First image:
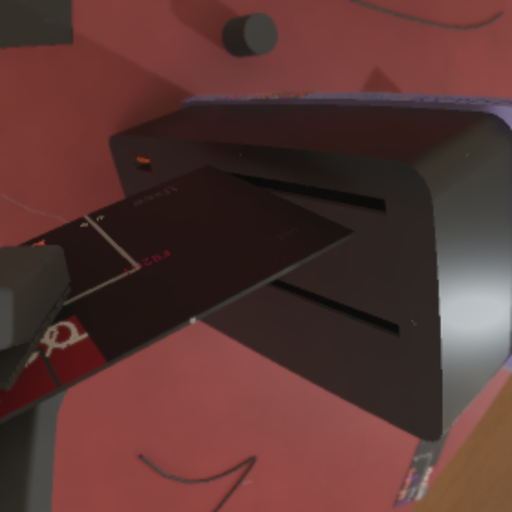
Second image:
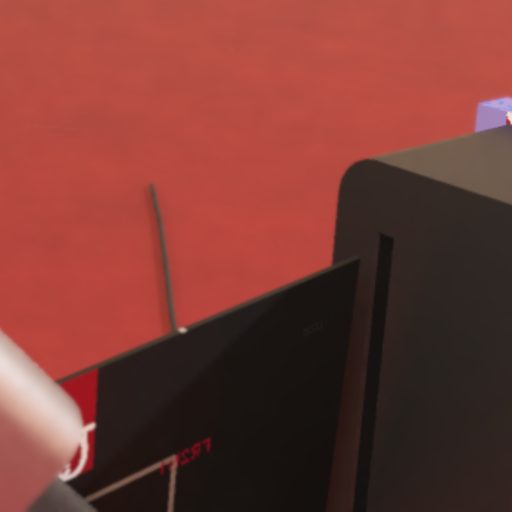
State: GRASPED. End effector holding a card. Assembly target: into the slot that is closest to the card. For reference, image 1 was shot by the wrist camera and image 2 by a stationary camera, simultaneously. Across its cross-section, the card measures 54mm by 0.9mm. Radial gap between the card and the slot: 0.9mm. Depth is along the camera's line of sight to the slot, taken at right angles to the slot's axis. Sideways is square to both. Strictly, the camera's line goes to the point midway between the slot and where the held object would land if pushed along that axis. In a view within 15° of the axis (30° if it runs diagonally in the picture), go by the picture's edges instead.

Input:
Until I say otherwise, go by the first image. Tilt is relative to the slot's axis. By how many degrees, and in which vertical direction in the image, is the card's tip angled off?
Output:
3° down
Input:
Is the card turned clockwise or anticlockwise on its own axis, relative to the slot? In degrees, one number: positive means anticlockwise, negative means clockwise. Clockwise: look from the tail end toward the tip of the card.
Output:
-7
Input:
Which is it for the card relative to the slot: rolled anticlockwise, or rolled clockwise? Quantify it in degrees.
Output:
clockwise, 7°
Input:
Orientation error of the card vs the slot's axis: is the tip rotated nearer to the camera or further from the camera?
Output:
nearer
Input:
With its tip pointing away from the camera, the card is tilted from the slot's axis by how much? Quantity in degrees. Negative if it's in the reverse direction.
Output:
-5
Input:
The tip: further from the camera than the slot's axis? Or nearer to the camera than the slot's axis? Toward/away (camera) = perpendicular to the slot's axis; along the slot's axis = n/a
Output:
nearer
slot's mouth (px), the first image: (288, 188)
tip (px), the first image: (270, 193)
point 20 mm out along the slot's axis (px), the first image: (219, 223)
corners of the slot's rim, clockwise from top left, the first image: (218, 171), (382, 200), (384, 213), (220, 180)
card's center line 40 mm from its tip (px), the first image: (106, 267)
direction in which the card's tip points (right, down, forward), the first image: [0.79, -0.41, 0.46]
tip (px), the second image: (338, 406)
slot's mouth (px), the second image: (368, 402)
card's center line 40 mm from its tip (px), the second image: (145, 503)
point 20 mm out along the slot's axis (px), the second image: (280, 437)
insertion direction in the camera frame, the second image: [0.76, -0.16, 0.64]
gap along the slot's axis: 5.8 mm
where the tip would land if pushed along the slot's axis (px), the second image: (363, 396)
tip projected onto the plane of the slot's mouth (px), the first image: (288, 184)
